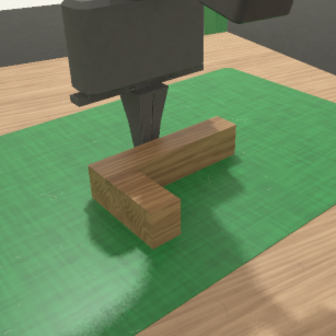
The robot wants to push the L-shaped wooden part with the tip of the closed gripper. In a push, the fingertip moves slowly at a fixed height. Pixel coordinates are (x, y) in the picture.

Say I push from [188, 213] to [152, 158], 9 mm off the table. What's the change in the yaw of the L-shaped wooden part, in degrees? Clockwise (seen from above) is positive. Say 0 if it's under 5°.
0
